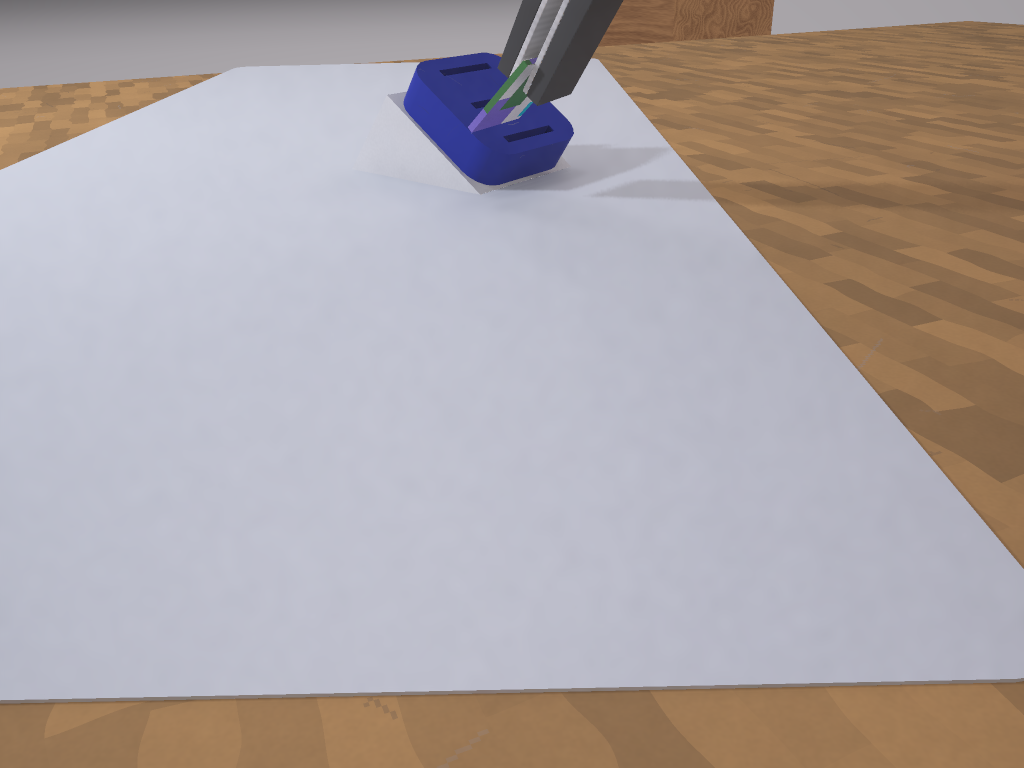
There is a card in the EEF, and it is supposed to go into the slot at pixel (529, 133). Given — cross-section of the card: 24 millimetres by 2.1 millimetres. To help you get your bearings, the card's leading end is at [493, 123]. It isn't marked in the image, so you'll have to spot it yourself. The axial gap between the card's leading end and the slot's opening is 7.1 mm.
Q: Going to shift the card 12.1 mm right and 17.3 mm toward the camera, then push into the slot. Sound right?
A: No. That move goes the wrong way. Tilt the card's rear end 12 deg left and 7 deg away from the camera, pivoting on its leading end. Turn it 2 deg clockwise, as seen from its rear end. Shift the card 12.1 mm right and 17.3 mm away from the camera. Then guide it straight in.
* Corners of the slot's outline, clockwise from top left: [502, 136], [548, 125], [554, 130], [508, 142]
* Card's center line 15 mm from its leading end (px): [519, 93]
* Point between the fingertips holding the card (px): [534, 81]
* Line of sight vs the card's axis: 53 deg
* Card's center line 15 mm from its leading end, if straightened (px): [512, 84]
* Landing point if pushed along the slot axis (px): [485, 140]
